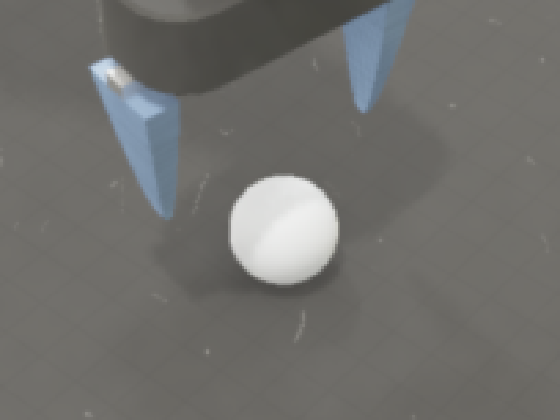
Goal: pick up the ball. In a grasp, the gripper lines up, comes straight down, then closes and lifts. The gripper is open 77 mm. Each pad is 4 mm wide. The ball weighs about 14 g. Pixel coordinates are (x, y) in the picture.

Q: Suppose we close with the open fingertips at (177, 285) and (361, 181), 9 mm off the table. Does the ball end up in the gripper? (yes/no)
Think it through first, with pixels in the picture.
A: Way in: clear.
The fingers overlap it by 25 mm from their tips.
Width at the pads: 33 mm
Once gripped, the pads press on it about 20° from head-on.
Weight: about 14 g
Center of mass: (283, 230), 9 mm horizontally from the middle of where it's gripped
The pads can hold that.
Answer: yes
